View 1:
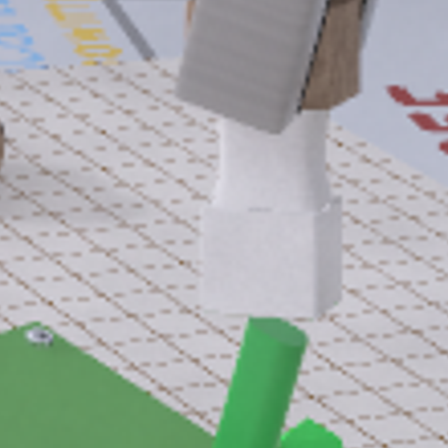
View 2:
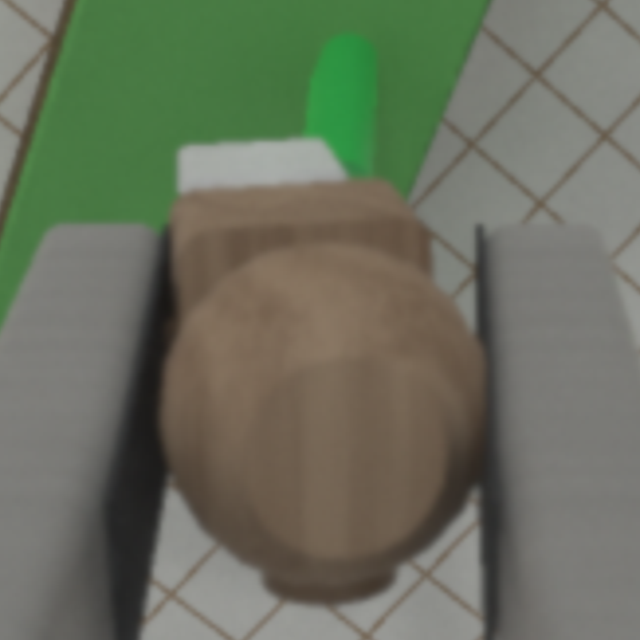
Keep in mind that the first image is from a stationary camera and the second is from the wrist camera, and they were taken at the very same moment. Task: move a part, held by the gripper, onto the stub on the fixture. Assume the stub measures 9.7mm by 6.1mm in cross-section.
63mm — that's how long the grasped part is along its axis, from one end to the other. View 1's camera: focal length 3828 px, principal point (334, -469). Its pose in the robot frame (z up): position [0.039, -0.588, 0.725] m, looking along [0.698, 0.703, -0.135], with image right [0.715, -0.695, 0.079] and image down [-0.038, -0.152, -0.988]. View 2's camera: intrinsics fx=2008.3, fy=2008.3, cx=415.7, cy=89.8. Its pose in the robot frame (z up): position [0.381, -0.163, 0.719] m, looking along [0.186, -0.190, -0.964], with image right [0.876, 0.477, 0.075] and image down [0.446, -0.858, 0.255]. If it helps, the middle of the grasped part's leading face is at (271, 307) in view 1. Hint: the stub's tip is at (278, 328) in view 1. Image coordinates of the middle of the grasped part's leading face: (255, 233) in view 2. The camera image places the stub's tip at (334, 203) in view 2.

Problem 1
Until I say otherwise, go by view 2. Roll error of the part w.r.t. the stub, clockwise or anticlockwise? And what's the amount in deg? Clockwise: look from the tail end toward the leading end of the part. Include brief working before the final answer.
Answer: Across its leading end, its midline runs from (181, 238) to (329, 228)
Matched to the stub, that would run from (185, 212) to (325, 253)
So it's rolled about 20° anticlockwise
Answer: 20° anticlockwise
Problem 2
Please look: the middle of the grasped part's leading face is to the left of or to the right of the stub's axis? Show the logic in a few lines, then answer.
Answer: Leading end at (255, 233), stub at (334, 203)
Gap along the axis ≈ 6.3 mm
Pushed straight on, it lands at (260, 199)
Its miss has a component of 73.6 px to the left
Scale that way ≈ 10.52 px/mm
Offset = 73.6 / 10.52 = 7.0 mm
Answer: left
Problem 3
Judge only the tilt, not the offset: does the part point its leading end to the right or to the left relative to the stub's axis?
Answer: left
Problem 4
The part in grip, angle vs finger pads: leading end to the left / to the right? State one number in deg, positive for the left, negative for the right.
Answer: 10
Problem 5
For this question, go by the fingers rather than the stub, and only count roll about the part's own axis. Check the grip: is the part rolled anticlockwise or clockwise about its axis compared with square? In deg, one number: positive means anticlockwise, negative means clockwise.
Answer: 1
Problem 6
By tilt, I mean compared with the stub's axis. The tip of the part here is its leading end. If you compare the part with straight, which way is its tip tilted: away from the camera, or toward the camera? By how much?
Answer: Away from the camera, 19 degrees
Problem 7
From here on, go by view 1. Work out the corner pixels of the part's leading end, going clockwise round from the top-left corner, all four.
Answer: (198, 313), (228, 293), (342, 301), (316, 321)
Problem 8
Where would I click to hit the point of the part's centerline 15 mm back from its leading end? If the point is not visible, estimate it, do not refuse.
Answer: (272, 202)
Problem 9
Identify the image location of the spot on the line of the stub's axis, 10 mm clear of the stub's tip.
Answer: (295, 267)
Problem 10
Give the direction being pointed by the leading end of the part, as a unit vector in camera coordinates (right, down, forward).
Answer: [-0.01, 1.00, 0.02]
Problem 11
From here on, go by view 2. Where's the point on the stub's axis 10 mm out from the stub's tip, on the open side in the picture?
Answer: (330, 258)
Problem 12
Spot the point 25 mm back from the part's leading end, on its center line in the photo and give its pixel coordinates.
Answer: (283, 302)
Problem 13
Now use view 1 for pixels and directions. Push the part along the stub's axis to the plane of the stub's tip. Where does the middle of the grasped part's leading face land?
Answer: (260, 346)
